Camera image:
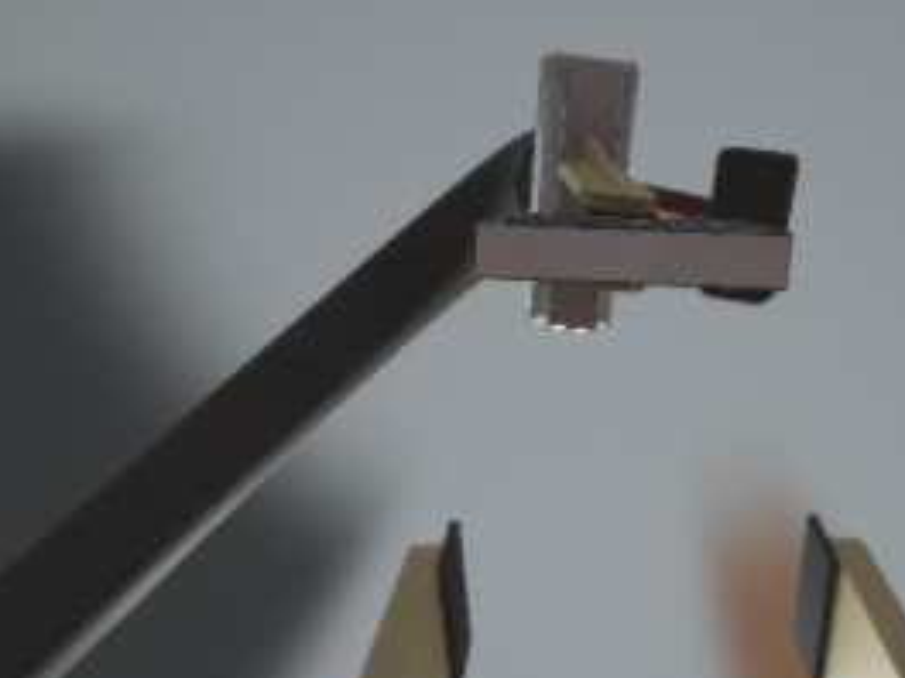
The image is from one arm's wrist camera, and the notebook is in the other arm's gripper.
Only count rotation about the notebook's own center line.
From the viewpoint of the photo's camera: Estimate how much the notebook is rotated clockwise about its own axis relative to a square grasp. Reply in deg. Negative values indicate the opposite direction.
-4
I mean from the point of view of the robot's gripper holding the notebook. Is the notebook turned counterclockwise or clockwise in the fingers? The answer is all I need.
clockwise
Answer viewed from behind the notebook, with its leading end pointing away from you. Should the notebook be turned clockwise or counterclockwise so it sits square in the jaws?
counterclockwise
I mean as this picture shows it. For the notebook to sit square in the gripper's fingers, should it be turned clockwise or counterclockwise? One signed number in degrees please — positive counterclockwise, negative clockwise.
-4
